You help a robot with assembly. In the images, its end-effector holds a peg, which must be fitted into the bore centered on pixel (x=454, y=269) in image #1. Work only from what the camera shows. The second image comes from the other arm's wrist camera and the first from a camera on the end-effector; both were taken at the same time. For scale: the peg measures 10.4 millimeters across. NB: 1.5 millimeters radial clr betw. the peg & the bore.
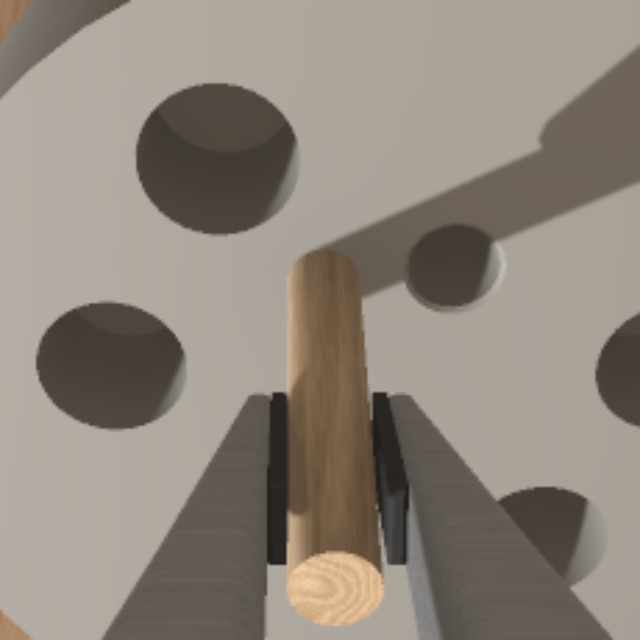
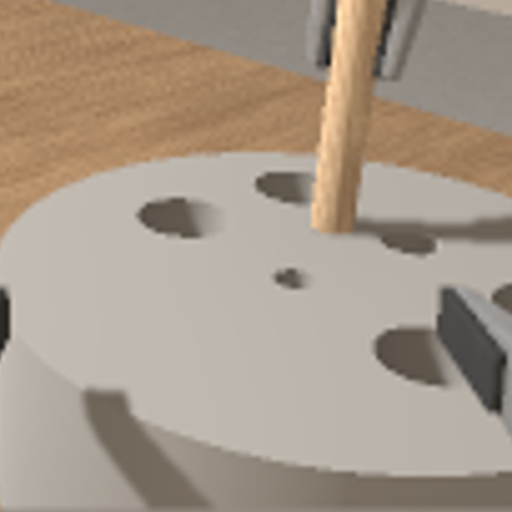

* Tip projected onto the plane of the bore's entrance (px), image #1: (323, 280)
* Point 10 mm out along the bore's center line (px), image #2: (417, 201)
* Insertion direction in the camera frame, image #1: [0.00, -0.56, 0.83]
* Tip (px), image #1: (323, 281)
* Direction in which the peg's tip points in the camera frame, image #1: [0.00, -0.56, 0.83]
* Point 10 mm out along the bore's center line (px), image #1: (461, 304)
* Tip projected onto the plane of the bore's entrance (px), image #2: (331, 225)
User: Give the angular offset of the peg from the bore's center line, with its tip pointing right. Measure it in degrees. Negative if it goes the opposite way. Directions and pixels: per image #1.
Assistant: 0.0
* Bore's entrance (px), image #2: (410, 241)
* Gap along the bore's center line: 0.2 mm
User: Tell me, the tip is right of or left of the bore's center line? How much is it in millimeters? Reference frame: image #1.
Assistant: Left, 18.9 mm
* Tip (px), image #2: (331, 225)
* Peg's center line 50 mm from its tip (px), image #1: (331, 490)
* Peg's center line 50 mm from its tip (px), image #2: (361, 11)
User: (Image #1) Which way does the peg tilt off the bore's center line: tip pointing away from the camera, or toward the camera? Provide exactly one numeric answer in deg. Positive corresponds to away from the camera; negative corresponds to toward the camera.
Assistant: 0.0
